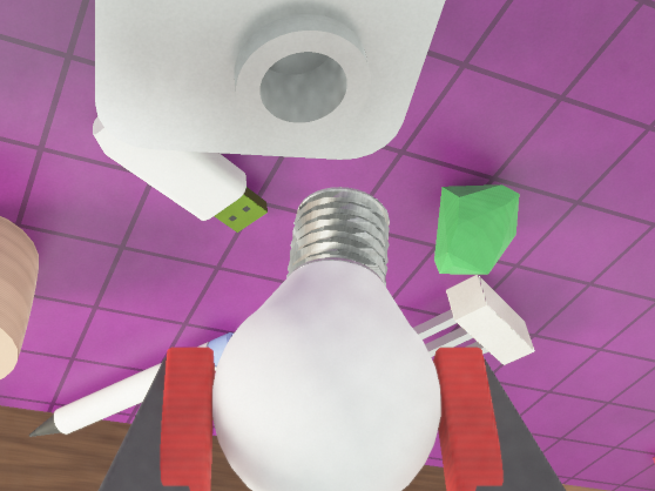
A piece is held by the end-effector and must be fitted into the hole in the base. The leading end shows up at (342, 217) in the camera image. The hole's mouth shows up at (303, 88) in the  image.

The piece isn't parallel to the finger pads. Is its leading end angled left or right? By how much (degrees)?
7° right
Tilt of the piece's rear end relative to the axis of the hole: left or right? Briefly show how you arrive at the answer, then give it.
Leading end at (342, 217)
50 mm back along its center line: (318, 475)
If it were straight, that would be at (391, 472)
The difference has a component of 72.3 px left
At about 7.01 px/mm, that's 72.3 / 7.01 = 10.3 mm
Its rear end leans asin(10.3 / 50) = 12° that way, so its leading end points right
=> left
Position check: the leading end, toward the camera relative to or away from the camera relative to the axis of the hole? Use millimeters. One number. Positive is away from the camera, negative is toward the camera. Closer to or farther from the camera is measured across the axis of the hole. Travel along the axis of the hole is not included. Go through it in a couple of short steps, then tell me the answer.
Leading end at (342, 217), hole at (303, 88)
Gap along the axis ≈ 40.7 mm
Pushed straight in, it lands at (315, 75)
Its miss has a component of 10.5 px toward the camera
Scale that way ≈ 3.83 px/mm
Offset = 10.5 / 3.83 = 2.7 mm
=> -2.7
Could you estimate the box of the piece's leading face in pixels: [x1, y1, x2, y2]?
[299, 187, 385, 245]
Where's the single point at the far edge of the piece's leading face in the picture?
(347, 245)
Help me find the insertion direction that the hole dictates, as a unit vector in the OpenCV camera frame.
[-0.08, -0.77, 0.63]
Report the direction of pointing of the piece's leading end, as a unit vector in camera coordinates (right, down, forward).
[0.13, -0.79, 0.60]
